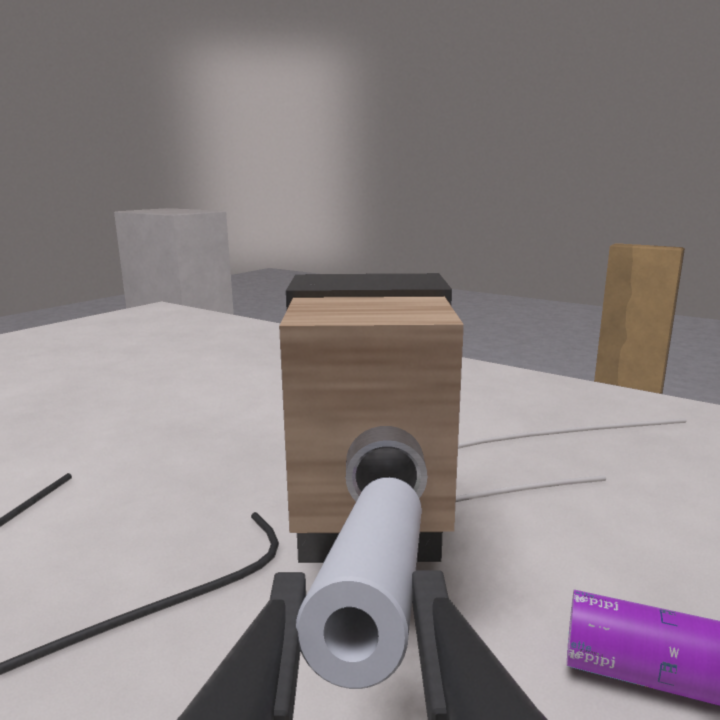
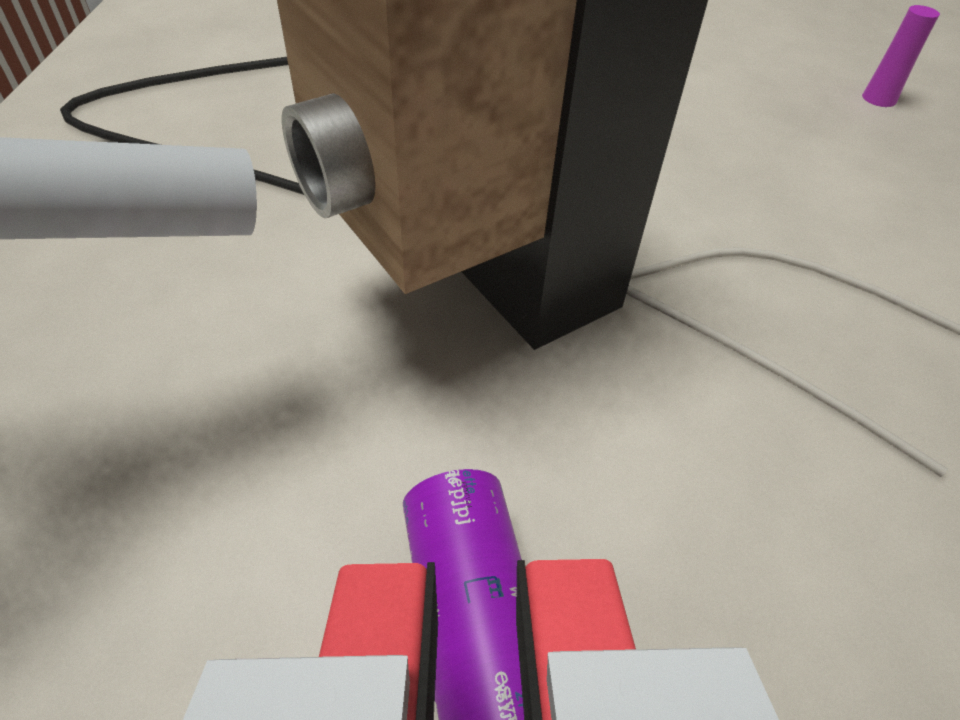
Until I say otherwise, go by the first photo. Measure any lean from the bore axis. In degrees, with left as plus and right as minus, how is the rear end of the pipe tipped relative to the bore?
+6°

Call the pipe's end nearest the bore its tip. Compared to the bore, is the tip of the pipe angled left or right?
Right.

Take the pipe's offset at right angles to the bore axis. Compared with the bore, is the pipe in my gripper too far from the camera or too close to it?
It's too far from the camera.

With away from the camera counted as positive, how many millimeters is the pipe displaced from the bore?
2 mm

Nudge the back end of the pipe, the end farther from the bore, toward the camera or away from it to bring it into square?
Away from it

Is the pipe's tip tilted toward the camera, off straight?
No.
